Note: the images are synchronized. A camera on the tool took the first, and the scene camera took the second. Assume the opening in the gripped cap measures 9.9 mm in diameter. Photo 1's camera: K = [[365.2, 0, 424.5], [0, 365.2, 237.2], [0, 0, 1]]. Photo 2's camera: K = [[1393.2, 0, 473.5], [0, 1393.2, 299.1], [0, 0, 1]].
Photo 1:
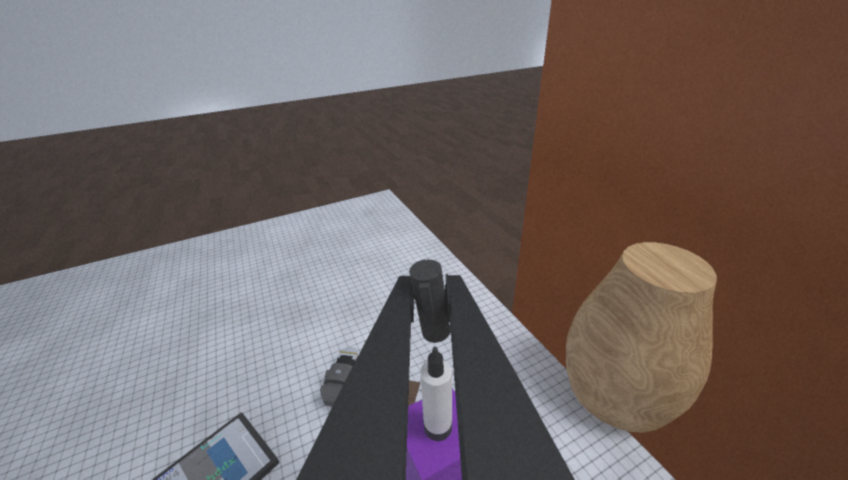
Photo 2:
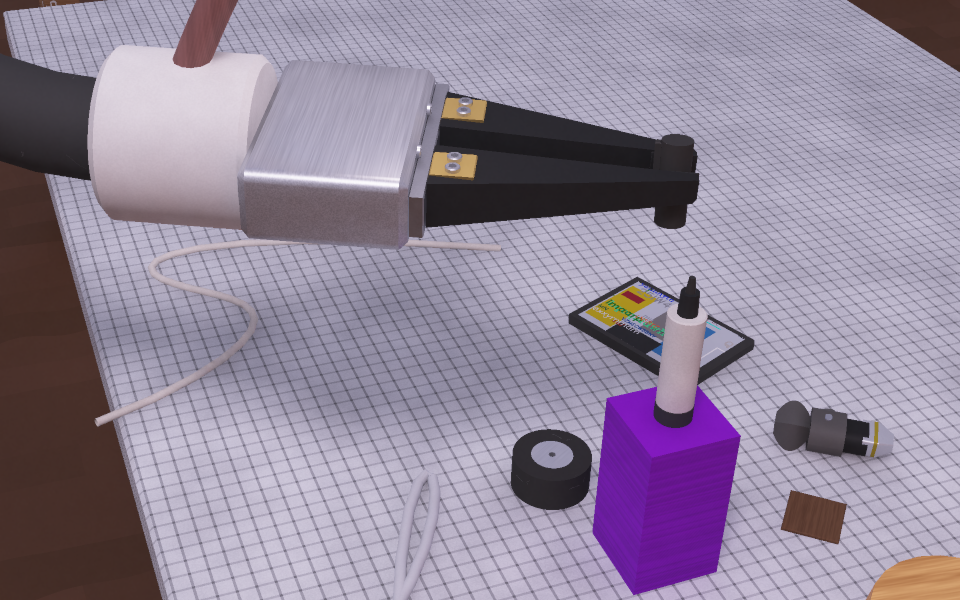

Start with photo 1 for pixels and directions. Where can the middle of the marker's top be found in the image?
[435, 348]
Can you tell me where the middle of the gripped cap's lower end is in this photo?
[436, 331]
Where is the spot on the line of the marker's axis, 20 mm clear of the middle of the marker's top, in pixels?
[434, 320]
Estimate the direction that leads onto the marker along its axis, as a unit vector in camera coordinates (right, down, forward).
[0.04, 0.83, 0.55]
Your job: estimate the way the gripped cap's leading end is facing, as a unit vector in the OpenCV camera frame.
[0.13, 0.82, 0.56]
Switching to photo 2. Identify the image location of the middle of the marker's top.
[692, 277]
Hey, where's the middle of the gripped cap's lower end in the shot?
[669, 222]
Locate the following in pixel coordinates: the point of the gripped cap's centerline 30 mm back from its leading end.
[676, 153]
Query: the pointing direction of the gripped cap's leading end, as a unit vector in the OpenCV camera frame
[-0.02, 0.88, 0.48]
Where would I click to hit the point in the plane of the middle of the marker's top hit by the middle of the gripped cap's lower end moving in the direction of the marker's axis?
[662, 276]
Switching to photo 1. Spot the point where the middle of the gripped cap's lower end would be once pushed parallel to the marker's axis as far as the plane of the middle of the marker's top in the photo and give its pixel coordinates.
[437, 368]
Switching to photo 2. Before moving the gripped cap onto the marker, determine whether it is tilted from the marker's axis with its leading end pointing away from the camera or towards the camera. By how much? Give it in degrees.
Towards, 5°
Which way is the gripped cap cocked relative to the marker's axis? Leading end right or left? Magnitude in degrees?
Right, 1°
